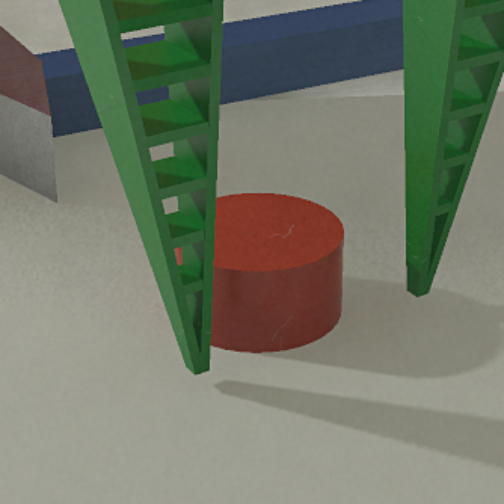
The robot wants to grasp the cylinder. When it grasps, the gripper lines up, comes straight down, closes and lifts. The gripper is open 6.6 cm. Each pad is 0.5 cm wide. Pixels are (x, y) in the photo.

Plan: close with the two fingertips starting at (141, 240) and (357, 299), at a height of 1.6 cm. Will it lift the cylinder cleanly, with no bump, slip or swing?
Yes.
